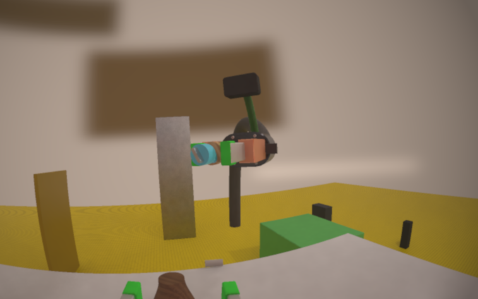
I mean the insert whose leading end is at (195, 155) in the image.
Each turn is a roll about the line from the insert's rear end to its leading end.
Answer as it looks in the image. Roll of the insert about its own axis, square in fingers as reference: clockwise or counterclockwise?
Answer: counterclockwise
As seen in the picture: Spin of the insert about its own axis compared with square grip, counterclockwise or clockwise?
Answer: counterclockwise
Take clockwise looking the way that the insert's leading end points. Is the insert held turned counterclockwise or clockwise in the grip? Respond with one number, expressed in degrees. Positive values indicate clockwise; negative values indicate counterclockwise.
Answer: 27.8
